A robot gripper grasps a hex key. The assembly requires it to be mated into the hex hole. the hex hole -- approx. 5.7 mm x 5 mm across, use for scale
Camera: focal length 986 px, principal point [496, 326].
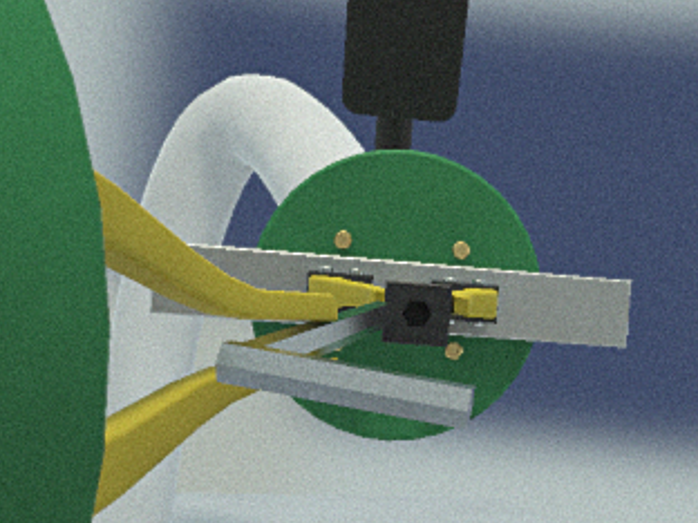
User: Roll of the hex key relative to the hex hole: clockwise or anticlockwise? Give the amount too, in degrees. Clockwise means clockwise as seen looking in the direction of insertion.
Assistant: Clockwise, 5°

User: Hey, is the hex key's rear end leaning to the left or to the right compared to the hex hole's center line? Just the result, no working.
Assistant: Left

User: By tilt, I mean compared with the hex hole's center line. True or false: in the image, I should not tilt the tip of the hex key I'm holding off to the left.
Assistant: False

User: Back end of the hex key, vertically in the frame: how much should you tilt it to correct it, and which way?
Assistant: 3°, up

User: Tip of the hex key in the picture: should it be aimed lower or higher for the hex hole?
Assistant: lower
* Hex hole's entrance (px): [416, 313]
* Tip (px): [382, 313]
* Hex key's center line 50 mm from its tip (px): [309, 341]

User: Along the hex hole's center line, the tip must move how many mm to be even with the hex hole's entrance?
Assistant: Hard to tell from nearly end-on: about 0 to 9 mm. A look from the side would help.
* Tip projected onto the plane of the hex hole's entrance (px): [383, 313]
